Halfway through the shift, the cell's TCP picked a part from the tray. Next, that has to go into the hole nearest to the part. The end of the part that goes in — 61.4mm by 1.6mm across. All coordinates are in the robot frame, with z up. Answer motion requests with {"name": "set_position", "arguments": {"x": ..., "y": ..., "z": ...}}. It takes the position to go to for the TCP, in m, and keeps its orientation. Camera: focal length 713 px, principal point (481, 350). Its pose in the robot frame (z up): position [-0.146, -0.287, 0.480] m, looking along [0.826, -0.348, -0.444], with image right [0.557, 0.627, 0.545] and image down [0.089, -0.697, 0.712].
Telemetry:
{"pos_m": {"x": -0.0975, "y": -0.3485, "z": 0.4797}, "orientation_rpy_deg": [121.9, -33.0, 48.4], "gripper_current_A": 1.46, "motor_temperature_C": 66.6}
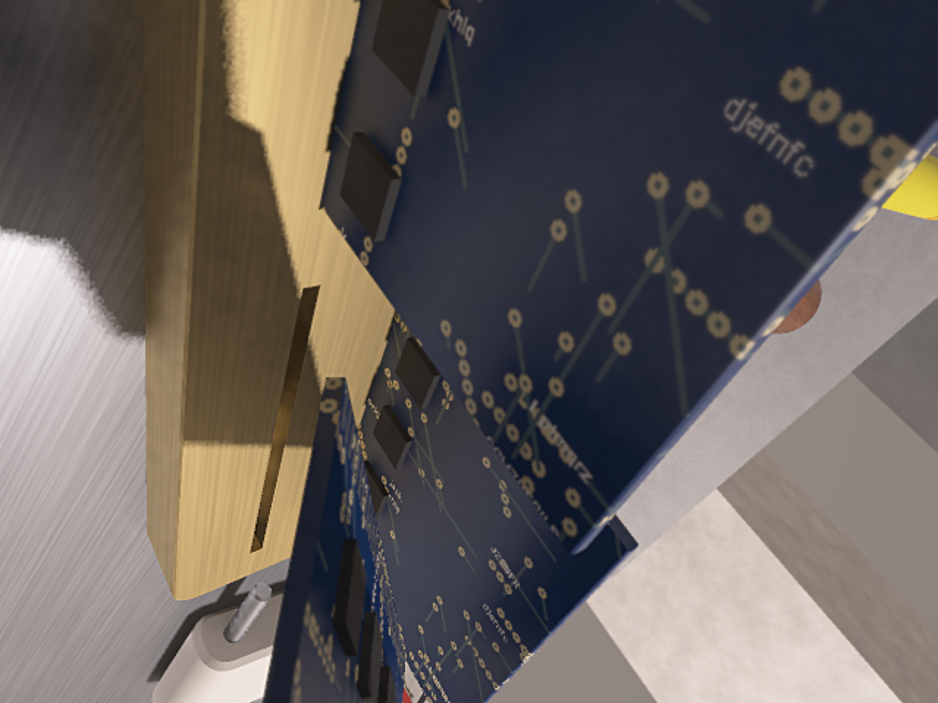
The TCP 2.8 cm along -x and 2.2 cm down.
{"name": "set_position", "arguments": {"x": -0.1255, "y": -0.3485, "z": 0.4577}}
